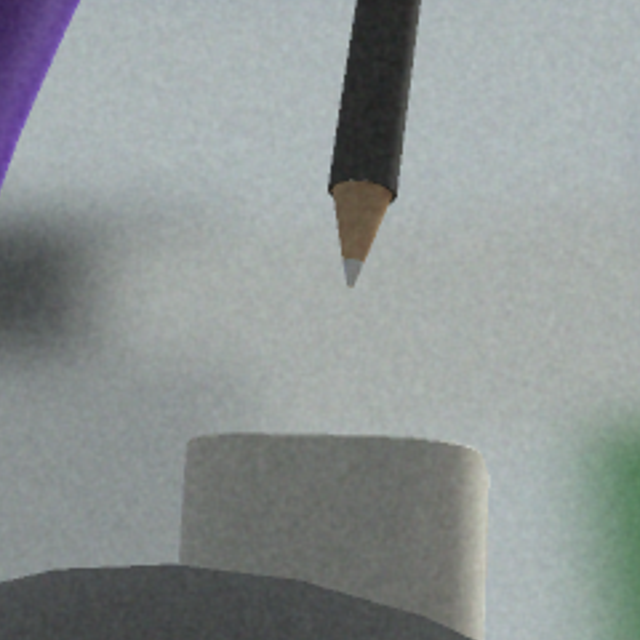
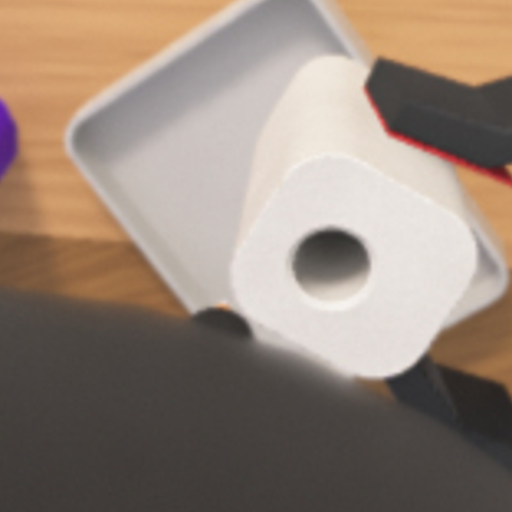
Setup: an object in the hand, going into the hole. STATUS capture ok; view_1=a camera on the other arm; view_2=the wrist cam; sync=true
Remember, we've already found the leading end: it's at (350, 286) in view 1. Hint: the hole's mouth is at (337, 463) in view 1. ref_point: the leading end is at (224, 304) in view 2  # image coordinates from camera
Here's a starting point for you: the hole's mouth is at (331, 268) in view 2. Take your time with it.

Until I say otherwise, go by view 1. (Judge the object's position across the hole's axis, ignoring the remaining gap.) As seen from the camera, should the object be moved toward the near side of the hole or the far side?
near
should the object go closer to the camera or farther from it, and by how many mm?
closer to the camera, 14.9 mm
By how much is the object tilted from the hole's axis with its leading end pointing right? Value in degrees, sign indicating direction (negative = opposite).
-3
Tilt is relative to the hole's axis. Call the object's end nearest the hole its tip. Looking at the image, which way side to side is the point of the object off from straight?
Left
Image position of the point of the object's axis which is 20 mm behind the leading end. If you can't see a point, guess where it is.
(367, 149)
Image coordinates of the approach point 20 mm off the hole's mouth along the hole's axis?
(347, 292)
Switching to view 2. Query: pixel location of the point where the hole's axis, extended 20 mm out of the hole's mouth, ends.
(331, 324)
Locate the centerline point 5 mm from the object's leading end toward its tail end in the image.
(222, 318)
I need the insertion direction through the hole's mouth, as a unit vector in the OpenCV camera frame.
[0.00, -0.25, 0.97]
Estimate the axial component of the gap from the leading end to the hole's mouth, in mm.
25.5
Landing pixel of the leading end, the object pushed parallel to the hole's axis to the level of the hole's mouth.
(238, 235)
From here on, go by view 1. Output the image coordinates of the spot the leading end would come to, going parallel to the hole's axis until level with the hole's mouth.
(339, 480)
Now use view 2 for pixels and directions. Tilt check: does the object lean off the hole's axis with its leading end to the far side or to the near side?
Far side
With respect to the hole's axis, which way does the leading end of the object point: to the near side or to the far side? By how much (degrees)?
3° to the far side
